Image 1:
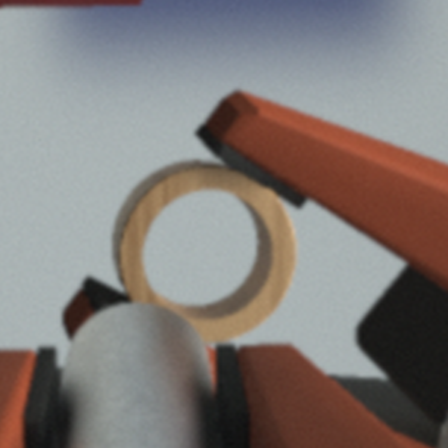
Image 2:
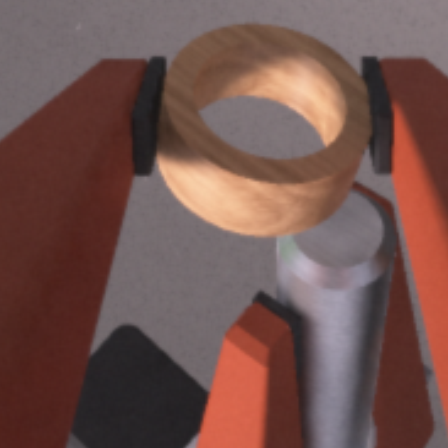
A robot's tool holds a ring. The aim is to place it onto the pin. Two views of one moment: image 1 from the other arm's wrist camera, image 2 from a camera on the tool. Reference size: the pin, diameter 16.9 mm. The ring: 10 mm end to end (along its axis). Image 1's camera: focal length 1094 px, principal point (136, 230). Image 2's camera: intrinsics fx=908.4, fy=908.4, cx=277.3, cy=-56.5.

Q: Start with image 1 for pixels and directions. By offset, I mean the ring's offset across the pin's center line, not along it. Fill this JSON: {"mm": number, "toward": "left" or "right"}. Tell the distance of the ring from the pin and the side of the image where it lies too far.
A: {"mm": 10.3, "toward": "right"}

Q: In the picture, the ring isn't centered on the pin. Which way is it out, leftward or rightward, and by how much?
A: Rightward, 10.3 mm

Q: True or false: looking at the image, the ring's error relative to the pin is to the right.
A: True

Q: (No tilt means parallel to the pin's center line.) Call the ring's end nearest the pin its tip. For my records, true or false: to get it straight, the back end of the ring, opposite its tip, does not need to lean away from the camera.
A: True

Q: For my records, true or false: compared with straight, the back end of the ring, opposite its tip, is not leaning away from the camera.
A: False

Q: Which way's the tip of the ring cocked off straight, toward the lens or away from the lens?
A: Toward

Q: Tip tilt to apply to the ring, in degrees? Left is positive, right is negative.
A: +8°

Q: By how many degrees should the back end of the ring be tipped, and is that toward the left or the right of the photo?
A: 8°, toward the right.

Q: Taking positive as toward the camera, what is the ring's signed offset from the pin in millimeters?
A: +5.6 mm
